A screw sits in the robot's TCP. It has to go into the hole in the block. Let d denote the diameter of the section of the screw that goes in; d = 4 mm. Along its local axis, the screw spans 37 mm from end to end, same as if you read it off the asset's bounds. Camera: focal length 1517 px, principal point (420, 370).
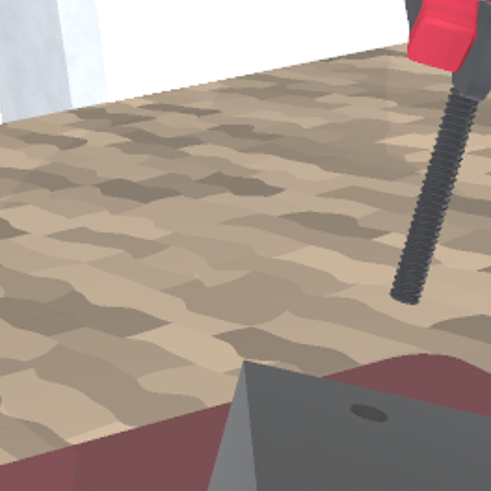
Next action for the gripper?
It's lined up and straight, so push it straight in.

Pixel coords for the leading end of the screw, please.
(403, 299)

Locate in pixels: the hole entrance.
(369, 413)

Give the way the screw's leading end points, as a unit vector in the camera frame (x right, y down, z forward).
[-0.28, 0.91, 0.30]

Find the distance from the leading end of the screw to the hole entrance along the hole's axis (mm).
15.4

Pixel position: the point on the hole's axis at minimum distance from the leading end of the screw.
(403, 299)

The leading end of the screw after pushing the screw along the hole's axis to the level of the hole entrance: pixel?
(369, 412)
